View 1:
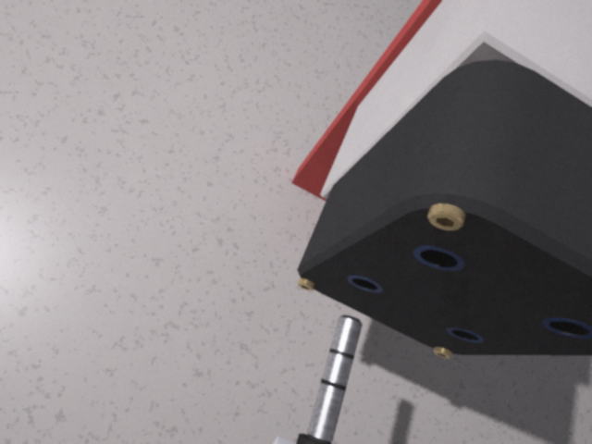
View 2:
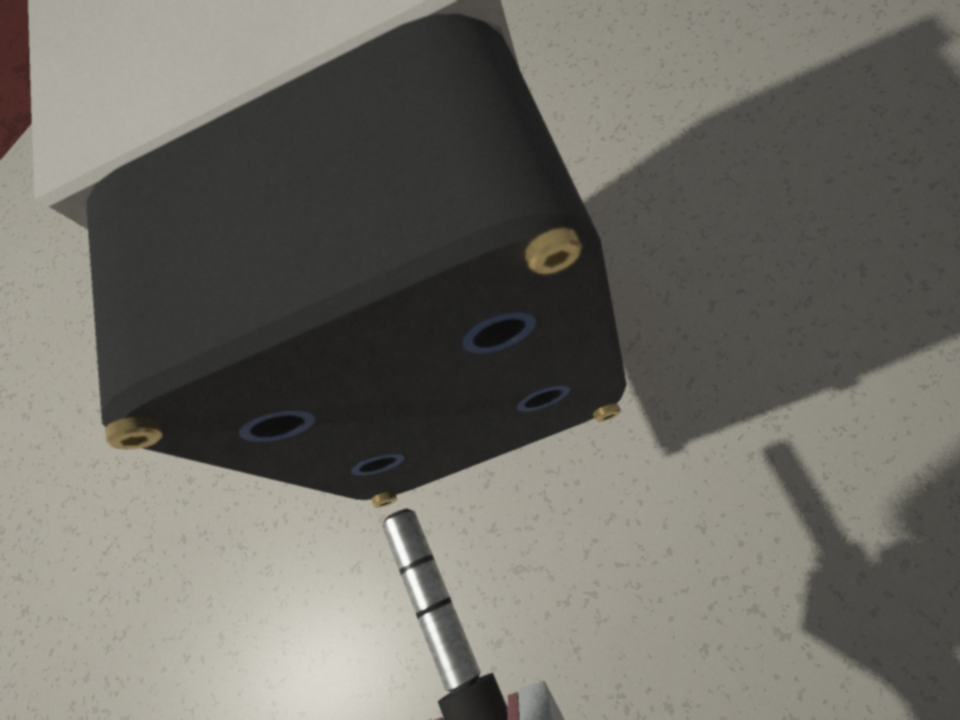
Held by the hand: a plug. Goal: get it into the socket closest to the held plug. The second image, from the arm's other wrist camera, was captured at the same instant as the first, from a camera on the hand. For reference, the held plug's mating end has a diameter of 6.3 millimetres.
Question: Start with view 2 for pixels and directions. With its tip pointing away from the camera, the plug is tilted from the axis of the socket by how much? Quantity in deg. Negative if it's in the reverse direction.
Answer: -2
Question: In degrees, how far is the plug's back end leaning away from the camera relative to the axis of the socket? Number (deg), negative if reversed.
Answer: 2
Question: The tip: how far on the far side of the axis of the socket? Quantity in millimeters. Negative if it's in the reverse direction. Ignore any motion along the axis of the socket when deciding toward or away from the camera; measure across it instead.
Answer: 2
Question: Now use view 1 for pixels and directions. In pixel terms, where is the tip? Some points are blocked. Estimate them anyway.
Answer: (351, 317)
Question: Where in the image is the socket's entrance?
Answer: (364, 284)
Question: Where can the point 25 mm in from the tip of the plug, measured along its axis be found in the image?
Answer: (324, 418)
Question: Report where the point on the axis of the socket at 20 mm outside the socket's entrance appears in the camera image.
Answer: (339, 358)
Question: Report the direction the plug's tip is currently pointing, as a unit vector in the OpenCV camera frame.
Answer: [0.30, -0.90, 0.31]
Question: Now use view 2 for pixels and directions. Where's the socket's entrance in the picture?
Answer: (378, 464)
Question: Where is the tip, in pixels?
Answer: (396, 513)
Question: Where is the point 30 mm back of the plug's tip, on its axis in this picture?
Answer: (465, 687)
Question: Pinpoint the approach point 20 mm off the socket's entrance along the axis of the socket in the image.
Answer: (406, 576)
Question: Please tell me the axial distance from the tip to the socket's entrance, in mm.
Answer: 9 mm
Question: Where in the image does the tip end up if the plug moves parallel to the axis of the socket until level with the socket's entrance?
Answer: (384, 465)
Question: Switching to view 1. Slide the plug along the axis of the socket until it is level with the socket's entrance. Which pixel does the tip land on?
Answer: (362, 285)
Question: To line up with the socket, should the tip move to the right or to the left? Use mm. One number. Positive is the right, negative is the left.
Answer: 0
